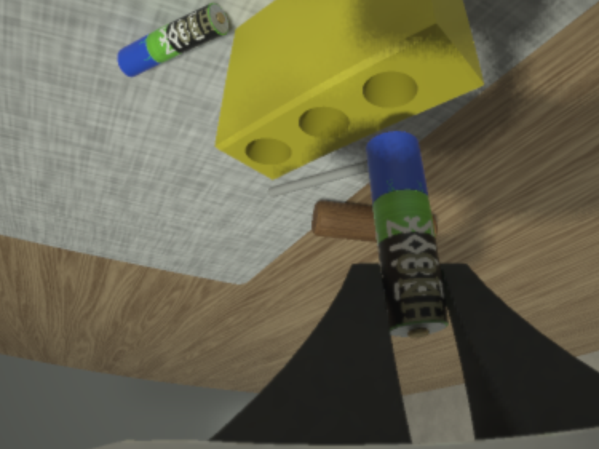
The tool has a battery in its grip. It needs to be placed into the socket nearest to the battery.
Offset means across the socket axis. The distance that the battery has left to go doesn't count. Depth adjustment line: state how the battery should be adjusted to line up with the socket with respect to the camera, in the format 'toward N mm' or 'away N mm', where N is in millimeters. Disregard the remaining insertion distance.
toward 1.1 mm
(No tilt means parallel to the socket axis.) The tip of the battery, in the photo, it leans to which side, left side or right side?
left
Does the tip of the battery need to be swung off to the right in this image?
Yes.
